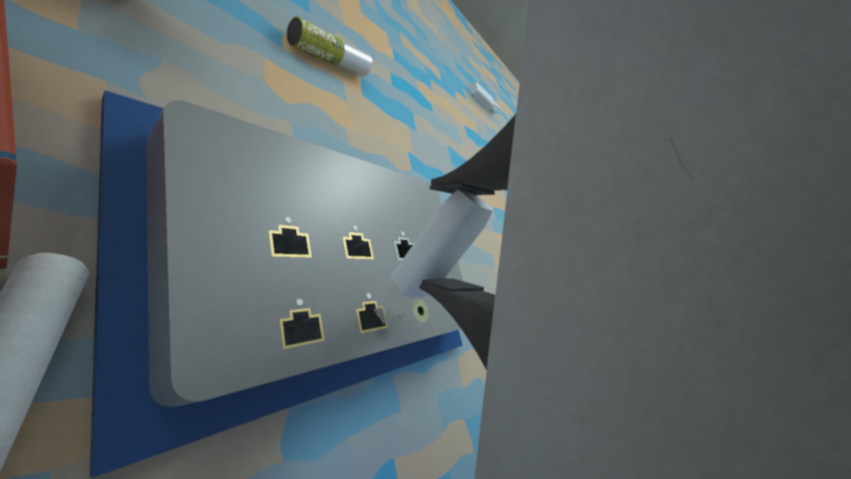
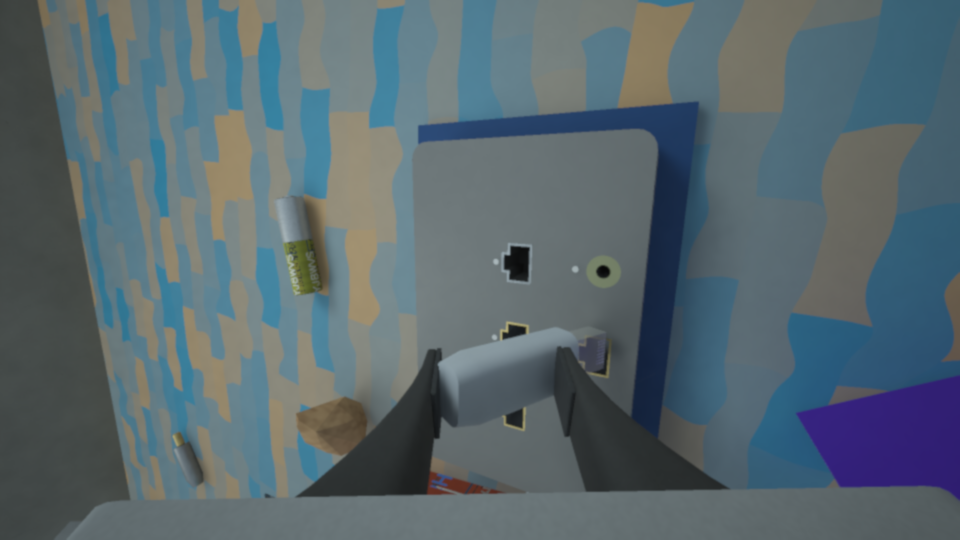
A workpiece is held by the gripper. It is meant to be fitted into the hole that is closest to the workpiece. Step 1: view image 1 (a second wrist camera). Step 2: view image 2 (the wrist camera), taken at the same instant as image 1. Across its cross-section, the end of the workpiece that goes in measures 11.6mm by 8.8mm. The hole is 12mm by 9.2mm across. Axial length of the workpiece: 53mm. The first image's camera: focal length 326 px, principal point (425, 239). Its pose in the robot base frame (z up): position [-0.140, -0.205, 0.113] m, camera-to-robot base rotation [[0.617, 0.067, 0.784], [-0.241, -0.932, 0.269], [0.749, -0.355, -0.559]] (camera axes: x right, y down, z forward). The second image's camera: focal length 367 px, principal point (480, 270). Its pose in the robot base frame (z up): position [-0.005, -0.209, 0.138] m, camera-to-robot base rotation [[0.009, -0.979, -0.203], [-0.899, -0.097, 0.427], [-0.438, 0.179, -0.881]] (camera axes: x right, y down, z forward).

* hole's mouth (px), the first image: (372, 318)
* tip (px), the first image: (389, 315)
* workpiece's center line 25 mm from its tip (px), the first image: (426, 265)
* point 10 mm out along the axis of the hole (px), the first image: (391, 312)
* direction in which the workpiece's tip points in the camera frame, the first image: [-0.55, 0.76, 0.34]
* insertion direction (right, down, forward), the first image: [-0.75, 0.36, 0.56]
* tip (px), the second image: (596, 346)
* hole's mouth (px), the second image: (596, 356)
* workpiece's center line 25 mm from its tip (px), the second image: (537, 365)
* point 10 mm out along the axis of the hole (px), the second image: (591, 369)
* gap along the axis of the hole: 3.9 mm
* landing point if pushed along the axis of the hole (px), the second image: (598, 342)
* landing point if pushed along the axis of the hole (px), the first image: (382, 317)
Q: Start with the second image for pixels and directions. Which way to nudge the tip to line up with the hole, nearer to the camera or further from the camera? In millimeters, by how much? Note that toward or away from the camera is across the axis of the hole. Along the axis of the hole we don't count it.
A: 4.8 mm further
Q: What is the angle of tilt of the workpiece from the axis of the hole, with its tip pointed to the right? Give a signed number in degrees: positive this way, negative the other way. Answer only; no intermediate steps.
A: 28
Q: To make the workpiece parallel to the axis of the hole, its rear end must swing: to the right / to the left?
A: right
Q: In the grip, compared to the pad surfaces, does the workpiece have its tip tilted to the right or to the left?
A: right
